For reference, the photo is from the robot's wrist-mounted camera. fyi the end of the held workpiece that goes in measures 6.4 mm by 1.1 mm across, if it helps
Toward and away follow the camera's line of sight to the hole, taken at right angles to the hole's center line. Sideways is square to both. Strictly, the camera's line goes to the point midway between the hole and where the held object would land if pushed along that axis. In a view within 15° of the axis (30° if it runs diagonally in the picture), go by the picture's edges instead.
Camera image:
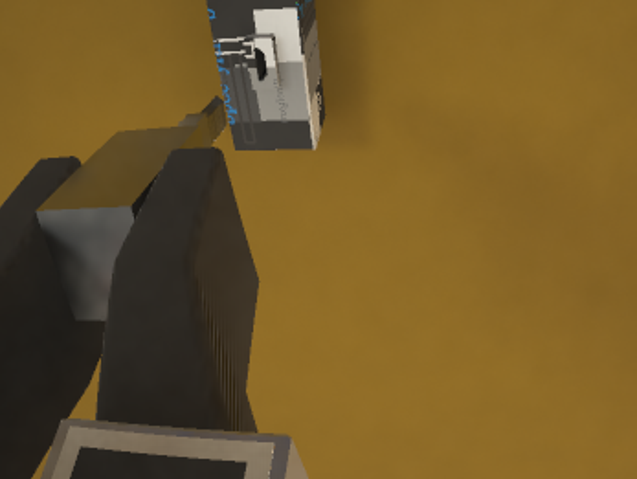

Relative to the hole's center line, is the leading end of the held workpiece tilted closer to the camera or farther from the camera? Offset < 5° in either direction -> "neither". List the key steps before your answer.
If it were straight, the held workpiece would be seen about 37° from end-on
It's seen about 28° from end-on
Its rear end leans 37 - 28 = 9° closer to the camera, so its leading end points farther from the camera
=> farther
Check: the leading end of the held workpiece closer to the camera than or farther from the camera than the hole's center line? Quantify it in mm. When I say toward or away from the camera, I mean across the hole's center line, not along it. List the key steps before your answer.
Leading end at (222, 112), hole at (261, 64)
Gap along the axis ≈ 19.2 mm
Pushed straight in, it lands at (251, 59)
Its miss has a component of 0.2 px closer to the camera
Scale that way ≈ 4.53 px/mm
Offset = 0.2 / 4.53 = 0.0 mm
=> 0.0 mm
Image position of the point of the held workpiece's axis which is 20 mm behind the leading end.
(179, 164)
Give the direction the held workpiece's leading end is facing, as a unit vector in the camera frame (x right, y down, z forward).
[-0.01, -0.56, 0.83]
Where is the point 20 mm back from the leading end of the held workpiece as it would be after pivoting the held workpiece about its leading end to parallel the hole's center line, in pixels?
(185, 188)
